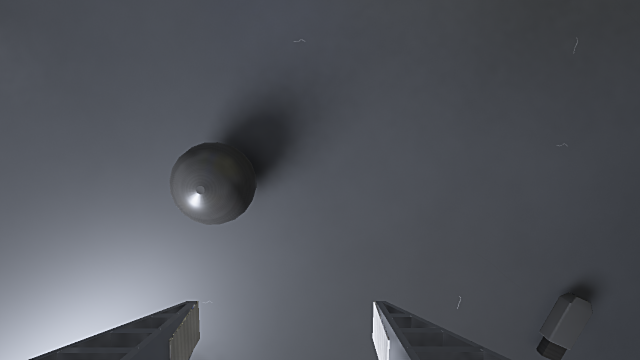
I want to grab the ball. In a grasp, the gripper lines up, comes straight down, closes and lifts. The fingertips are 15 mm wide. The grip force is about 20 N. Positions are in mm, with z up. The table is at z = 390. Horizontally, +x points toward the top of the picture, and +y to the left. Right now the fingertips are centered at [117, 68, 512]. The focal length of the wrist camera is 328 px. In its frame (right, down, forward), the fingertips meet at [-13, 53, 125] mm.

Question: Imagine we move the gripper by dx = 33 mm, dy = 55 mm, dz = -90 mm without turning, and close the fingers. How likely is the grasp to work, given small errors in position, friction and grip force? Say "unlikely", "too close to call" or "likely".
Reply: likely

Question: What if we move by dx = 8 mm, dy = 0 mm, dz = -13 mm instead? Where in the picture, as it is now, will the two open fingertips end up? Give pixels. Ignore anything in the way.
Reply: [209, 285] and [367, 285]

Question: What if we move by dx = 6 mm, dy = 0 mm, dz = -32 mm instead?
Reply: [222, 270] and [361, 270]

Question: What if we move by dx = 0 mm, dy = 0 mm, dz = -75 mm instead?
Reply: [242, 251] and [351, 251]

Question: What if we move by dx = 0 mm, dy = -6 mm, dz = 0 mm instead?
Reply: [214, 319] and [387, 319]

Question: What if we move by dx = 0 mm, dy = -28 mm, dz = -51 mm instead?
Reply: [285, 266] and [408, 266]

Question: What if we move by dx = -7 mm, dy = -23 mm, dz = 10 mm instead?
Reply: [255, 352] and [442, 352]
